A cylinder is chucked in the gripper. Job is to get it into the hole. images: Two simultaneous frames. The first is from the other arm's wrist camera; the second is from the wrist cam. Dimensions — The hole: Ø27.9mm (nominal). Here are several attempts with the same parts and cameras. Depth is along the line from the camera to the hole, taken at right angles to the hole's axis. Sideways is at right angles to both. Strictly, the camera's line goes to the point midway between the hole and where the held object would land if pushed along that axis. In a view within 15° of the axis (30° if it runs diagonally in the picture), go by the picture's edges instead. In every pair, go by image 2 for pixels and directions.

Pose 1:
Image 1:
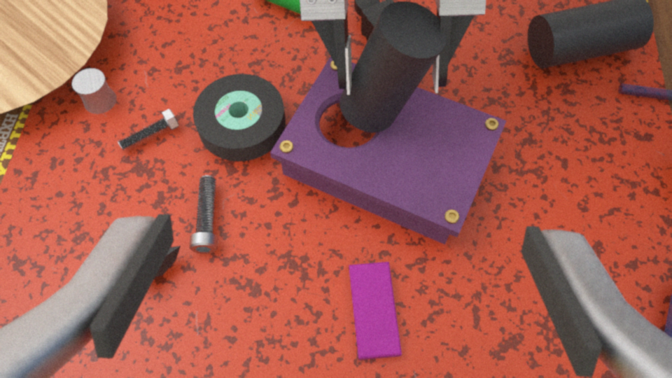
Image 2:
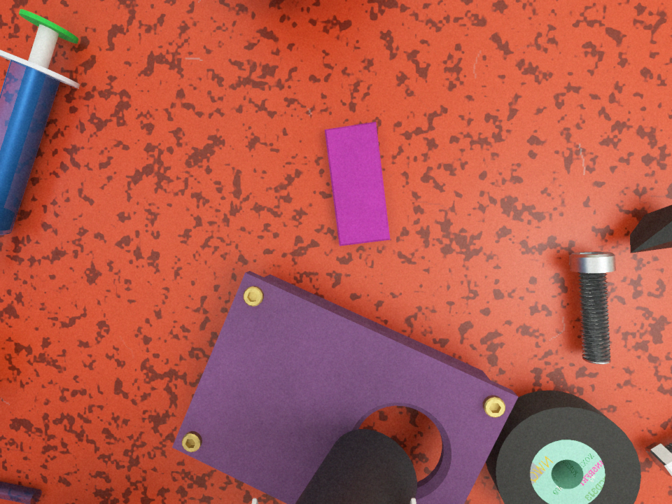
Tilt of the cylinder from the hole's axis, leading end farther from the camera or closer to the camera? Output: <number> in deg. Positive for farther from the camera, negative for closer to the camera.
2
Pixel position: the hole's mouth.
[399, 452]
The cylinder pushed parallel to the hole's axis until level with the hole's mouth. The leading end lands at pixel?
[370, 465]
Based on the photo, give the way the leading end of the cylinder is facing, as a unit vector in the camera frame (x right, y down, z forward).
[0.35, -0.04, 0.93]

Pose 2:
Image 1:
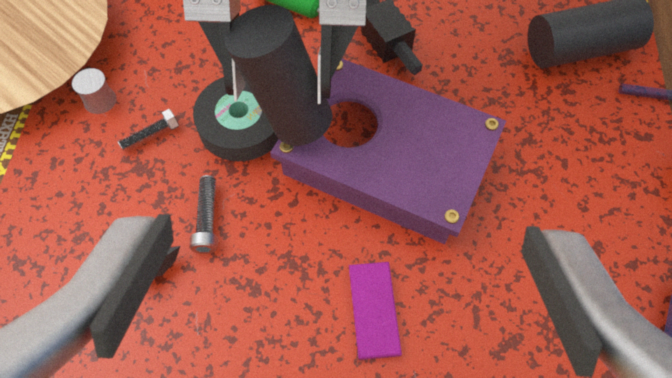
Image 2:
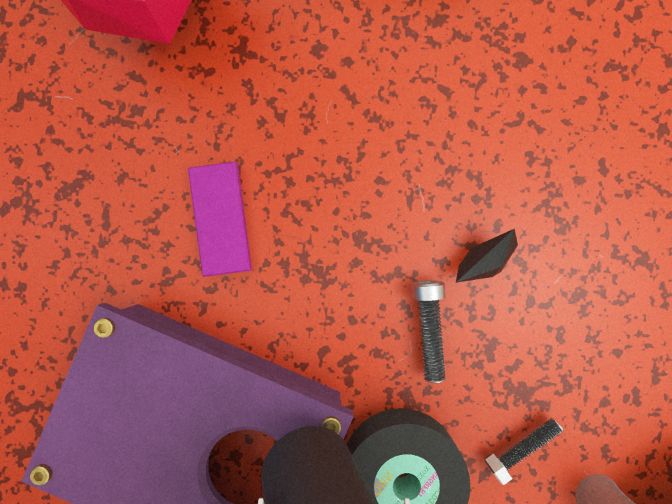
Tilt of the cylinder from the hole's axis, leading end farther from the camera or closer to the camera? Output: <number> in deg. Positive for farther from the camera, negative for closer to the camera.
-1
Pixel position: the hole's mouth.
[246, 474]
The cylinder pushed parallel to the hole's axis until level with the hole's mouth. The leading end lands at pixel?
[309, 453]
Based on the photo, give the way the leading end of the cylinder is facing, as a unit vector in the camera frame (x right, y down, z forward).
[-0.26, -0.09, 0.96]

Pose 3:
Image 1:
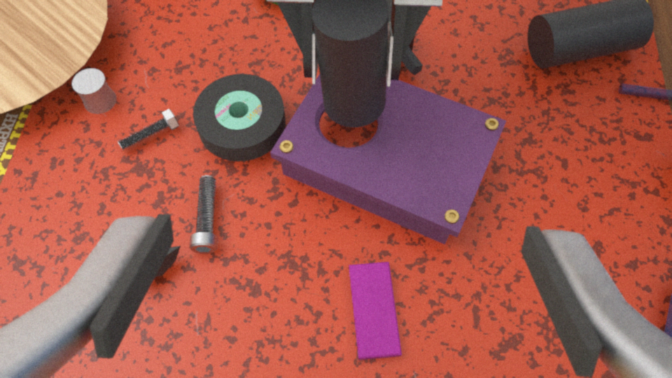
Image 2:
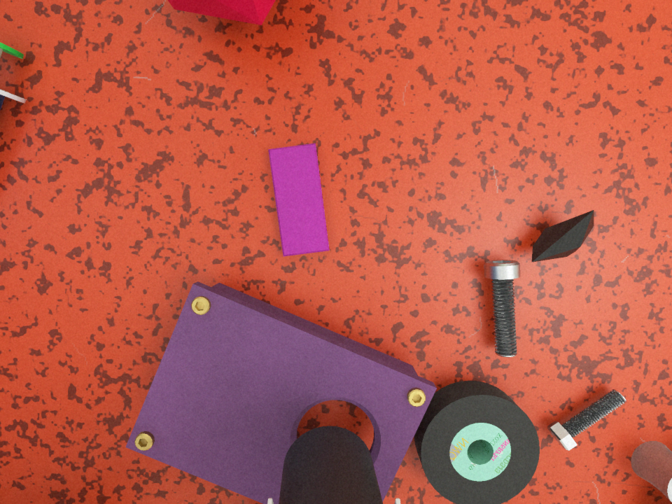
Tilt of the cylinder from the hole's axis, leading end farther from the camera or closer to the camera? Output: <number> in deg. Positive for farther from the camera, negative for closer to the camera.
0
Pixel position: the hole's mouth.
[335, 441]
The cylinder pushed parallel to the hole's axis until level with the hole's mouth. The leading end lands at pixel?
[328, 437]
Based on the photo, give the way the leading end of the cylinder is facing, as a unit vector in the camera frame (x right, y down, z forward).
[-0.06, -0.07, 1.00]

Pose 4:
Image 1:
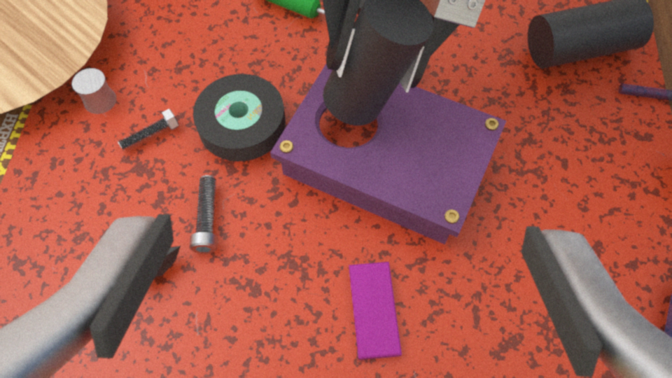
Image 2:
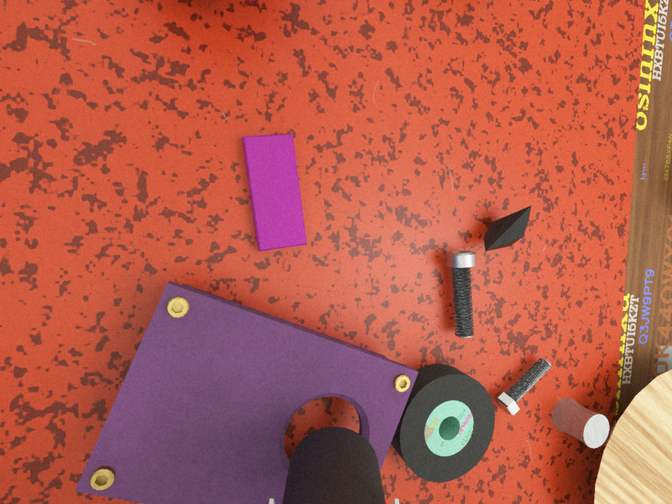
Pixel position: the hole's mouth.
[326, 439]
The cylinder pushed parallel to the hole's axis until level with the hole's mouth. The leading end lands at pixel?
[322, 446]
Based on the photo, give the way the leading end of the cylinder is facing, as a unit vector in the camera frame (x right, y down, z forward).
[0.00, -0.06, 1.00]
